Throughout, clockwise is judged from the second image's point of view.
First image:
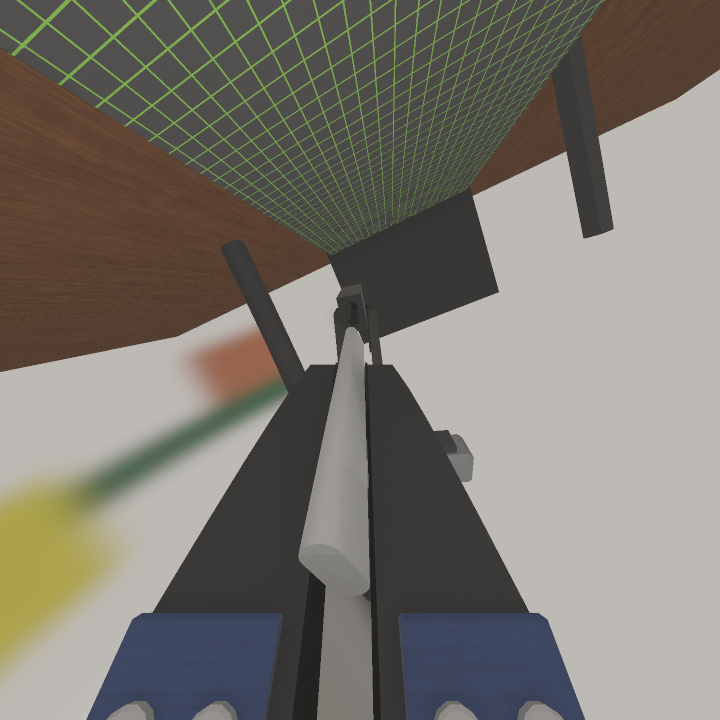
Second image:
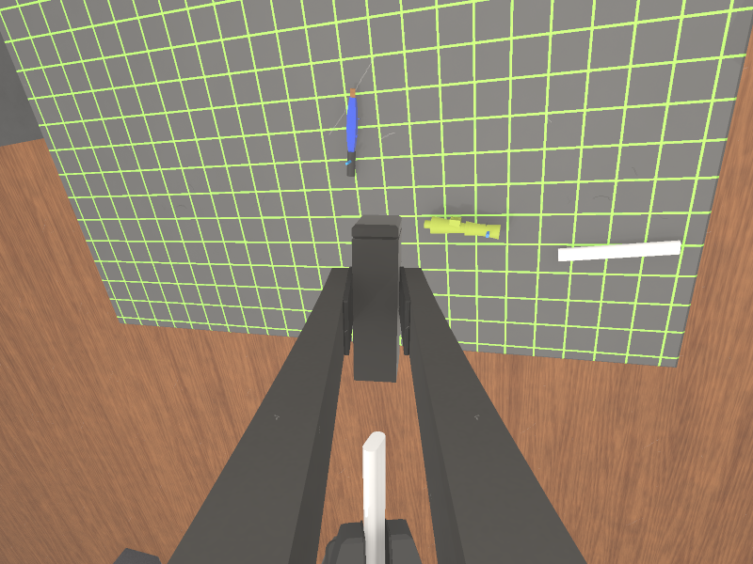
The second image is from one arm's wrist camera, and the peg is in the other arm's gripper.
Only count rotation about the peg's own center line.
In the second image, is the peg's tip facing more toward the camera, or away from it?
Toward

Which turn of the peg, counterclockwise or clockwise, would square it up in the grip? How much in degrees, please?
Counterclockwise, 28.9°
